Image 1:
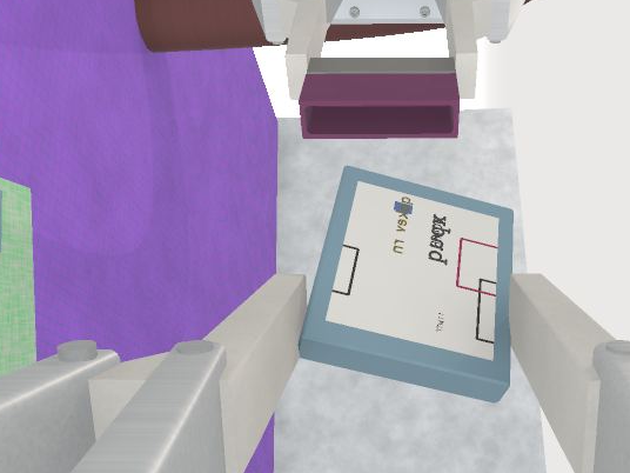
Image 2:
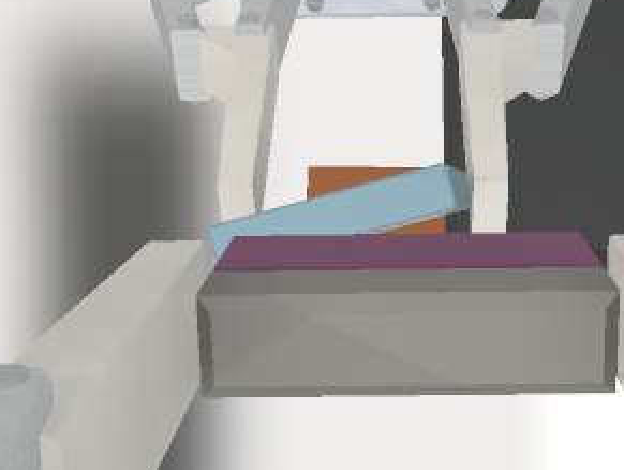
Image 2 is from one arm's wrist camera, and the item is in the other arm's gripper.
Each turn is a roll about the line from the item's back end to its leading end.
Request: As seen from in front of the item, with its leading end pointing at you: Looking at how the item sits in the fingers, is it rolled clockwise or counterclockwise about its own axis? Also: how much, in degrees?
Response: 14° counterclockwise
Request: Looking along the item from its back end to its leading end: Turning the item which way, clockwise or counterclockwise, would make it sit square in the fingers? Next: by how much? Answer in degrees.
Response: 14° counterclockwise
